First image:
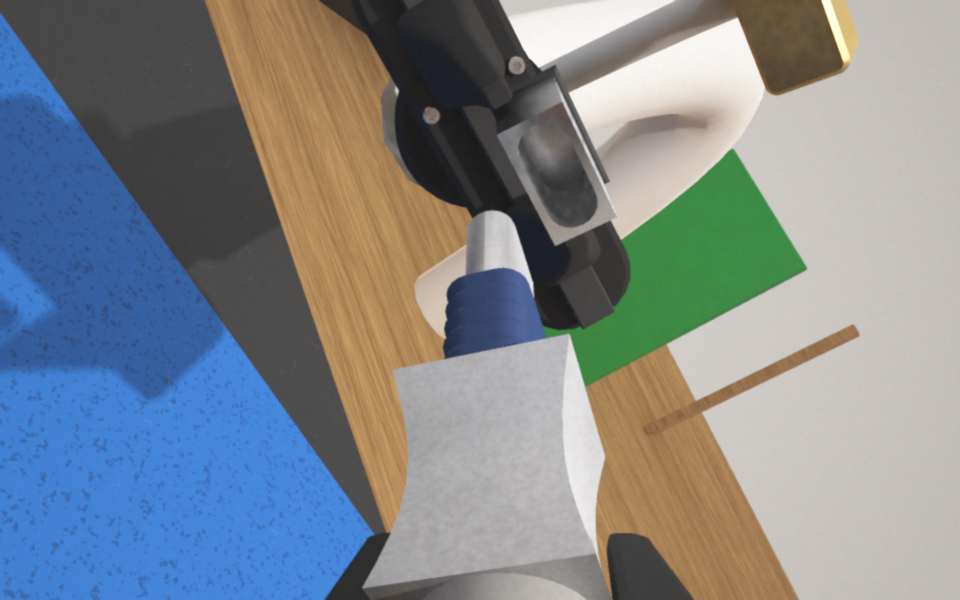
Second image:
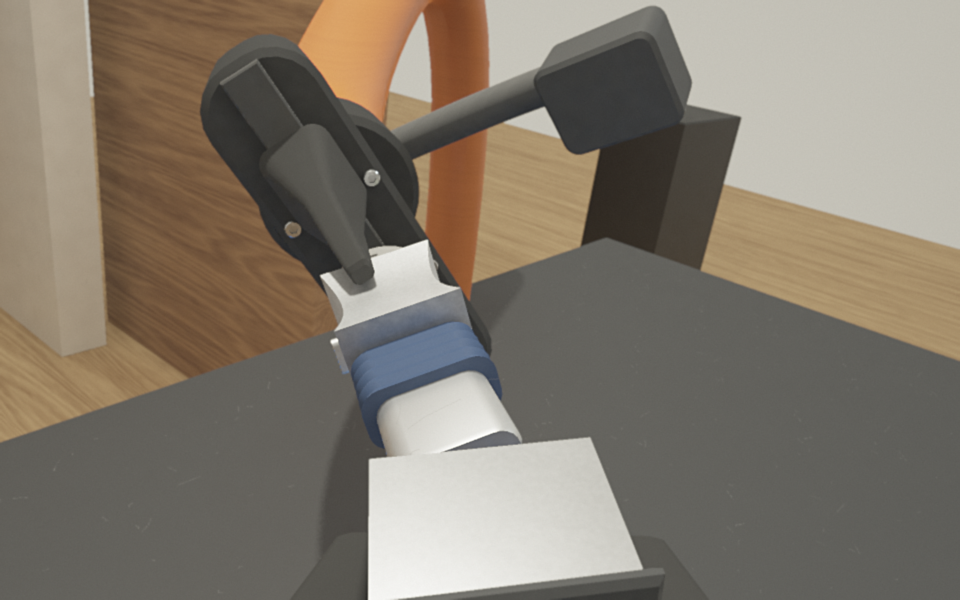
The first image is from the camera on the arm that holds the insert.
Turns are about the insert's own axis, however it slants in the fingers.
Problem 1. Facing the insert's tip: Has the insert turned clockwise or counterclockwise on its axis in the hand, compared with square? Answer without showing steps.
Clockwise
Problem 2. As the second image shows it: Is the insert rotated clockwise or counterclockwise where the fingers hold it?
Clockwise
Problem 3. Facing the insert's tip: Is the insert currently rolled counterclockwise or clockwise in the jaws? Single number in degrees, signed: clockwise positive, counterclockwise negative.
16
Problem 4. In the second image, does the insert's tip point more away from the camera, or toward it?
Toward
